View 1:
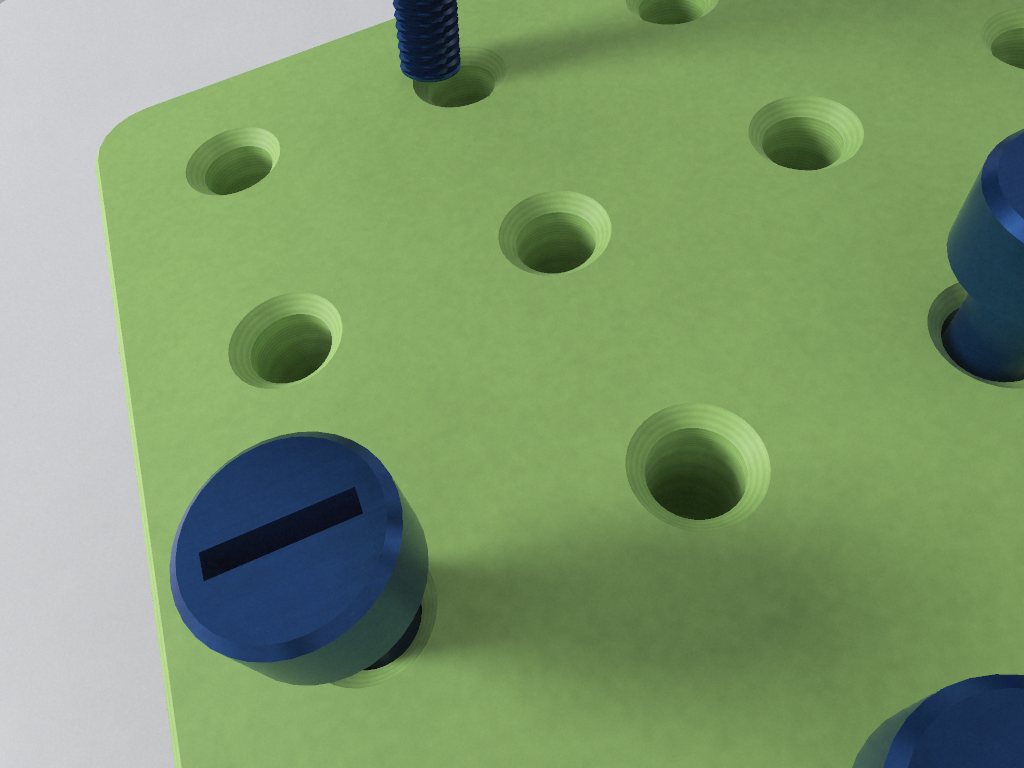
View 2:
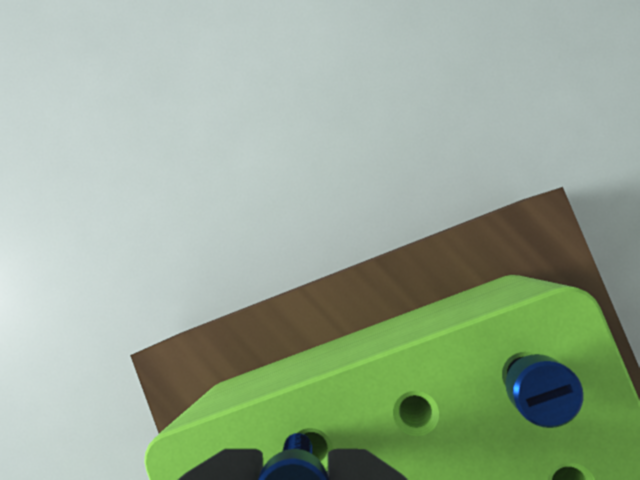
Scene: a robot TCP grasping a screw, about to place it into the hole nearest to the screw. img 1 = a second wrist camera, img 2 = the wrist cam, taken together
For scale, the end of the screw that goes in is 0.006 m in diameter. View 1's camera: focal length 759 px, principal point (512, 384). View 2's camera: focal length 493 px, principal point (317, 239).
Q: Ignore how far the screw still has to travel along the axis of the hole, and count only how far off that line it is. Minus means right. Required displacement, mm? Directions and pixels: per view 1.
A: -2 mm
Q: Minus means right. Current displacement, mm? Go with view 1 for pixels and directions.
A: 2 mm
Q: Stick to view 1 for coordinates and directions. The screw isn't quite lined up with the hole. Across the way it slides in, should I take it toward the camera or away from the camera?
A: toward
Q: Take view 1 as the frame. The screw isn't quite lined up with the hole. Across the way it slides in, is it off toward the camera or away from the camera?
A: away
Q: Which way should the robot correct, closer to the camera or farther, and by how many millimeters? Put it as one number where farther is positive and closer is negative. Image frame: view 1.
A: -1 mm
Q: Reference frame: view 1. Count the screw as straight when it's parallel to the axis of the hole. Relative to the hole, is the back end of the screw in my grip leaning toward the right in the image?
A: Yes
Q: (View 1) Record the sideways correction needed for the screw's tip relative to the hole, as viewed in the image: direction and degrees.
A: Right, 9°
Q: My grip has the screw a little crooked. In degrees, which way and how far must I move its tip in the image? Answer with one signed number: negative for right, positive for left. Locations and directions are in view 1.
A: -9°
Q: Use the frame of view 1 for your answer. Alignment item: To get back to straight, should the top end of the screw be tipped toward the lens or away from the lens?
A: The top end should be tipped 7° toward the lens.
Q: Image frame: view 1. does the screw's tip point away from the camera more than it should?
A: no
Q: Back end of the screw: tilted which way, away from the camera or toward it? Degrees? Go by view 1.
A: Away from the camera, 7°
